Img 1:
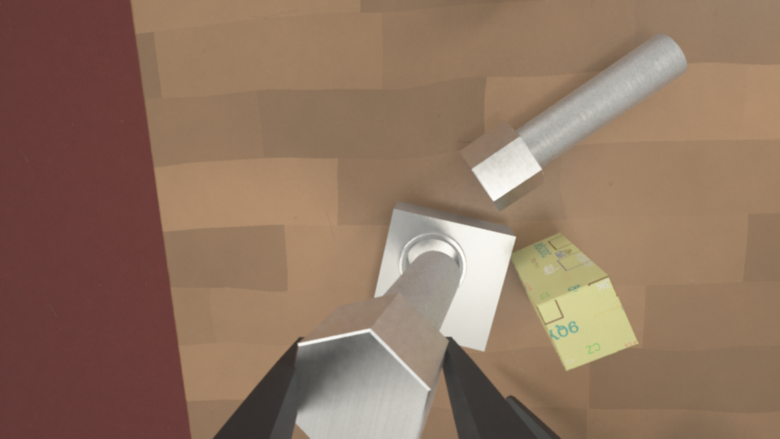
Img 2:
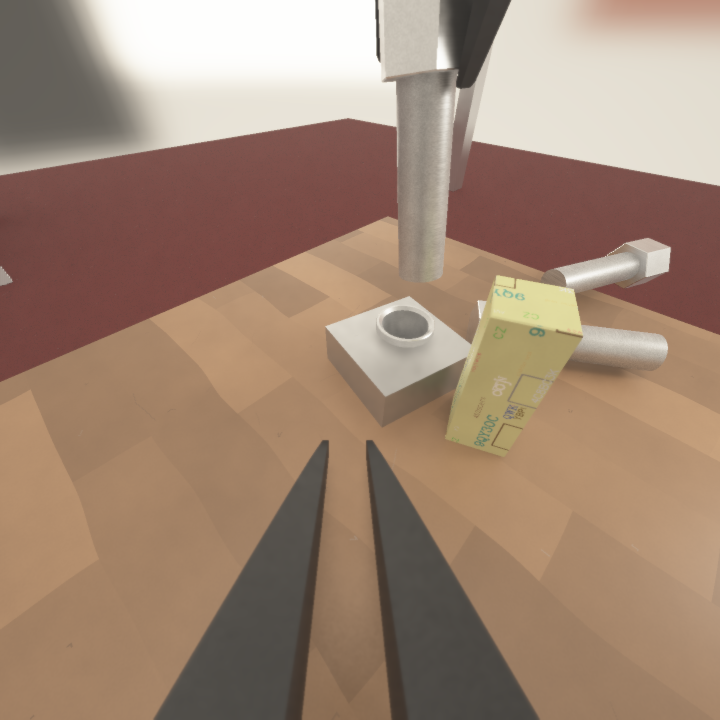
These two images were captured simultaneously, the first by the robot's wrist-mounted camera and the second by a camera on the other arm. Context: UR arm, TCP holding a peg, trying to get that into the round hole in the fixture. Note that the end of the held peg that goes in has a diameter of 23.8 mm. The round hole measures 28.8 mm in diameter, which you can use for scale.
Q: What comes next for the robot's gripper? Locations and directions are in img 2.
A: Tilt the peg's tail end 7° right and 6° closer to the camera, pivoting on its tip. Move the peg 4 mm left and 3 mm closer to the camera. Then slide it straight in.
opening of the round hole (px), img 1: (432, 266)
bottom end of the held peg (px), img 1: (434, 275)
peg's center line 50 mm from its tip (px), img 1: (410, 314)
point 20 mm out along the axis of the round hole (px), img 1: (431, 278)
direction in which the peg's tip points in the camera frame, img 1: [0.27, -0.17, 0.95]
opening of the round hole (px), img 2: (405, 321)
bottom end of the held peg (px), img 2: (420, 273)
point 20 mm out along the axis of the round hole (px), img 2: (409, 293)
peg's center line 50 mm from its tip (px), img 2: (423, 168)
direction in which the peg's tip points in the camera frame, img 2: [0.09, 0.79, 0.60]
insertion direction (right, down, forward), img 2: [-0.01, 0.71, 0.70]
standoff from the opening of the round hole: 32 mm
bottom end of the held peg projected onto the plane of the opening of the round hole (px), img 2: (412, 319)
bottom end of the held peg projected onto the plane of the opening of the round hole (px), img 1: (435, 257)

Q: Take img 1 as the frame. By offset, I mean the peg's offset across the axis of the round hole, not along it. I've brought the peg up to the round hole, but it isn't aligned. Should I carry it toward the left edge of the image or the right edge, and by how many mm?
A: The left edge, 1 mm
